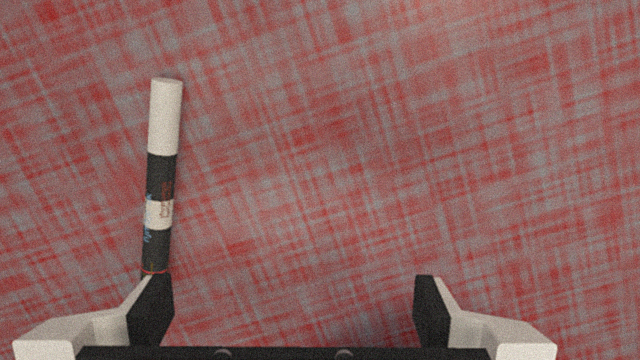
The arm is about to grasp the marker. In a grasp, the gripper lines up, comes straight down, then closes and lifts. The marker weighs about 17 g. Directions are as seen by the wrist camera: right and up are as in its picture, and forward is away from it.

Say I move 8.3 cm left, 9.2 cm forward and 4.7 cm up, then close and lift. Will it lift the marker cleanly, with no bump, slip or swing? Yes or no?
Yes

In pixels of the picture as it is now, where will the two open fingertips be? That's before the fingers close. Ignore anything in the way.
(79, 174) and (238, 175)

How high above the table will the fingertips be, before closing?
0.7 cm

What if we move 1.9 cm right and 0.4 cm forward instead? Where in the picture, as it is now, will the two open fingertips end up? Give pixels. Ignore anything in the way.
(225, 291) and (460, 293)

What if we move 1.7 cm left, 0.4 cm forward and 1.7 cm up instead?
(131, 249) and (366, 250)

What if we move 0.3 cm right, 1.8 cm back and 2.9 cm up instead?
(164, 223) and (431, 224)

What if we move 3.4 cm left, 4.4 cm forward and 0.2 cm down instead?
(131, 276) and (323, 277)

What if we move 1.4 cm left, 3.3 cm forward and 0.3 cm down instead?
(166, 283) and (368, 285)

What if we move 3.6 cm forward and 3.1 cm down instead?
(198, 342) and (397, 344)

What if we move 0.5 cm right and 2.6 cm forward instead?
(202, 279) and (411, 280)

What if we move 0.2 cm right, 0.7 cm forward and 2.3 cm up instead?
(183, 231) and (414, 232)
